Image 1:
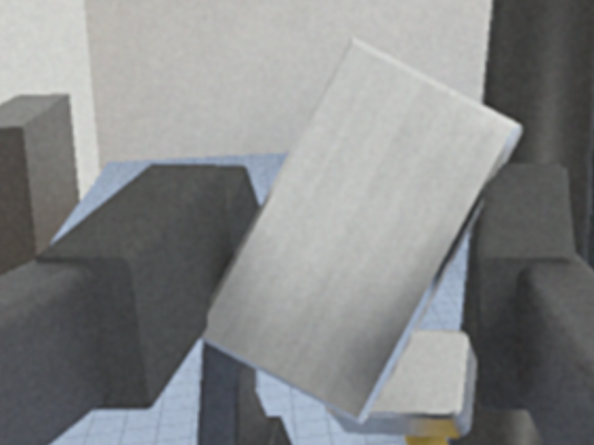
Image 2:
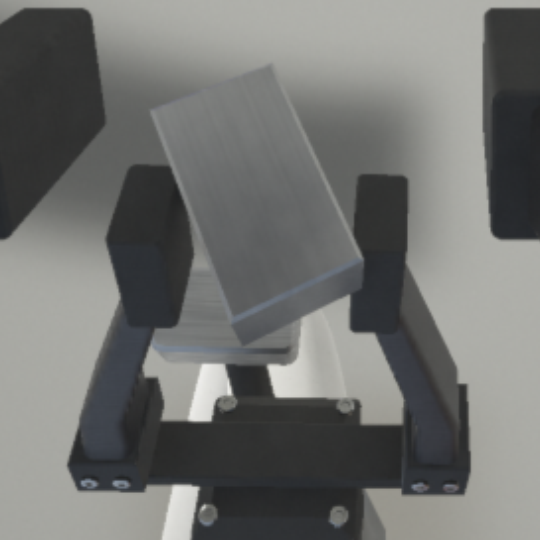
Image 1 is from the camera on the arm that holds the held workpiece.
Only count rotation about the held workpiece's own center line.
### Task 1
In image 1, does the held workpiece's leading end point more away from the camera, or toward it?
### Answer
Away
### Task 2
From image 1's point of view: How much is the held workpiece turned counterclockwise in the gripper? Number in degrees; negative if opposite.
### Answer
-27.9
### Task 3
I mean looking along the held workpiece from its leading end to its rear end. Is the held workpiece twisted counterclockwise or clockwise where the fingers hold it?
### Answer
Counterclockwise
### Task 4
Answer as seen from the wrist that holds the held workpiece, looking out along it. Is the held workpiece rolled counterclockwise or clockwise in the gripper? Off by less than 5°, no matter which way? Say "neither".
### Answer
Clockwise
